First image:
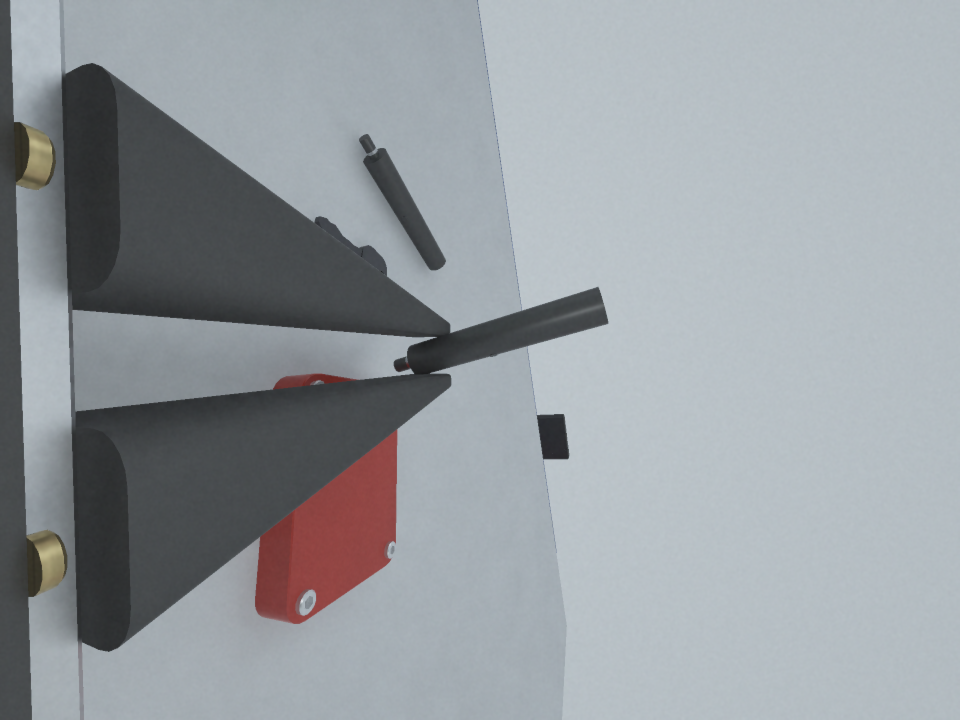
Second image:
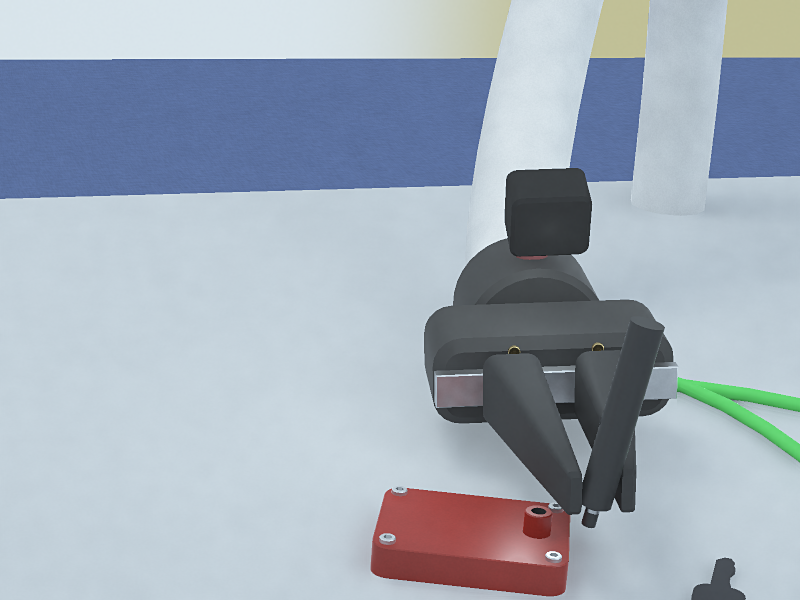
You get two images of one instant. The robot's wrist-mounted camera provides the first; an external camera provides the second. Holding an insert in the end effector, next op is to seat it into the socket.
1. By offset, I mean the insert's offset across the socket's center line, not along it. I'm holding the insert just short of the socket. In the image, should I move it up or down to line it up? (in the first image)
down
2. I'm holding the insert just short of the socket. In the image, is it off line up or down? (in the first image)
up
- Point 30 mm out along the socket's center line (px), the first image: (457, 408)
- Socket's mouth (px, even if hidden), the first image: (379, 411)
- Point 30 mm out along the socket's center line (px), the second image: (546, 434)
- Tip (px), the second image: (588, 524)
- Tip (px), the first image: (397, 365)
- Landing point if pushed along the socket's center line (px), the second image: (587, 527)
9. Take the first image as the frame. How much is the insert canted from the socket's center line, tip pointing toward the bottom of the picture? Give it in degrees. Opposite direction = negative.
9.4
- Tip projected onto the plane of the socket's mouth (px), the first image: (394, 366)
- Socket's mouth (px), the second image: (538, 511)
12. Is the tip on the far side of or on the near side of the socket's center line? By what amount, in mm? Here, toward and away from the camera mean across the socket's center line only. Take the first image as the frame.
Far side, 11 mm
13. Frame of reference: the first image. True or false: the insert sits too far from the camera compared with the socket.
True
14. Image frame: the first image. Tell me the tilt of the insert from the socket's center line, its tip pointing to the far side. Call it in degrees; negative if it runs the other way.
1.0
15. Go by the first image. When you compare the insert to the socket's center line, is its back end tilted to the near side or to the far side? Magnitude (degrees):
Near side, 1.0 degrees
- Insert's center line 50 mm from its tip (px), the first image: (519, 329)
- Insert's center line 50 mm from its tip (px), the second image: (625, 396)
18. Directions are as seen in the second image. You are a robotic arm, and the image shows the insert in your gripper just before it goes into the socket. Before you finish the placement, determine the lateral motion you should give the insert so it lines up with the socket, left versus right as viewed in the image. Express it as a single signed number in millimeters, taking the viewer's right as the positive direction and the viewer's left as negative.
-18 mm
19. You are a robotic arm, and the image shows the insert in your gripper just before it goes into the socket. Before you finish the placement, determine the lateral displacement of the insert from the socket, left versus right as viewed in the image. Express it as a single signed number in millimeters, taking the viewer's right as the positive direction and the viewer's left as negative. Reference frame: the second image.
+18 mm
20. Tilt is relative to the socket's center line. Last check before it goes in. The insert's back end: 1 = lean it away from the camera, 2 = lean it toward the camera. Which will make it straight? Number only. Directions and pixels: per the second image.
2
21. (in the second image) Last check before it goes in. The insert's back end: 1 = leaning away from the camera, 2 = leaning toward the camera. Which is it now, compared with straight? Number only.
1
